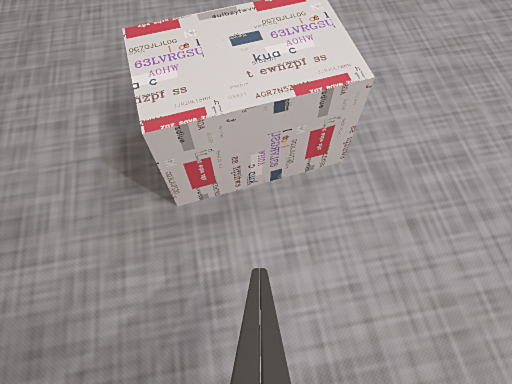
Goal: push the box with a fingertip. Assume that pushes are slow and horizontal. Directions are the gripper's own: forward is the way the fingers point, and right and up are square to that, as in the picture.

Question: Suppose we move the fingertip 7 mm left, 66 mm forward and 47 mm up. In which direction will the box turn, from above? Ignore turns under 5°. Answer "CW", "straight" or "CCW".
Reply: straight
